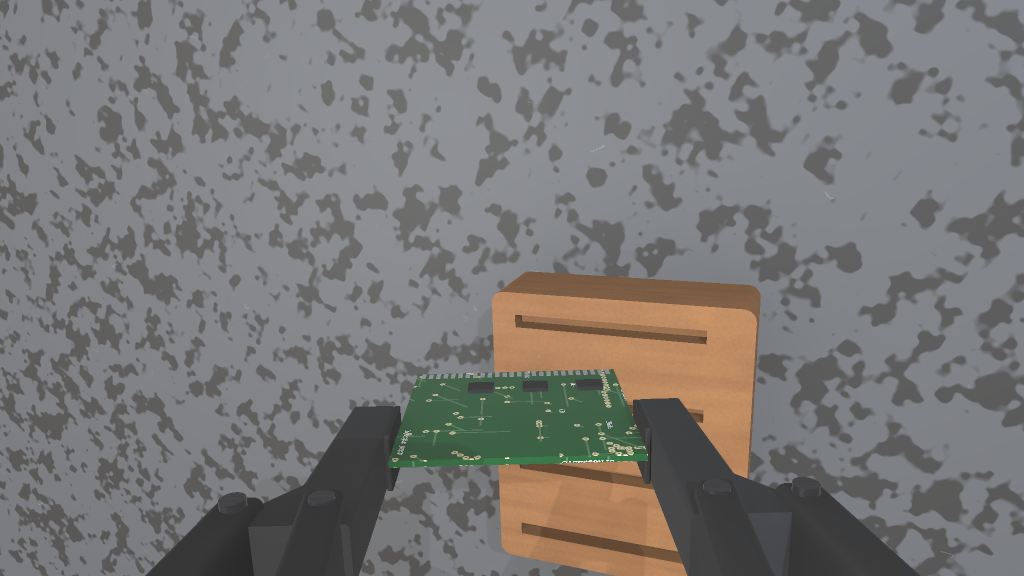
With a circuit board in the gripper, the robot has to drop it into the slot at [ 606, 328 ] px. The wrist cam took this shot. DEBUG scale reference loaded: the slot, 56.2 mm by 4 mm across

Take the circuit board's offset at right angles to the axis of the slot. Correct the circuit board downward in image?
No
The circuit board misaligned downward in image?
Yes
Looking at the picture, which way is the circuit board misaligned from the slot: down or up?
Down
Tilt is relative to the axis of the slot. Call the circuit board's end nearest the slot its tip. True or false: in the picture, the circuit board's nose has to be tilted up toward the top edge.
True
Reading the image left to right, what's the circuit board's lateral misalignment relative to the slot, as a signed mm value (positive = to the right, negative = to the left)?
-20.4 mm
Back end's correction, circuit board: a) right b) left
b
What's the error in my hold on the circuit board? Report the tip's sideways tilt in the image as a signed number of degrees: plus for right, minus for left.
-21°
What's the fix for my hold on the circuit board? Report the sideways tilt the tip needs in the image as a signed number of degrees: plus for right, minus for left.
21°
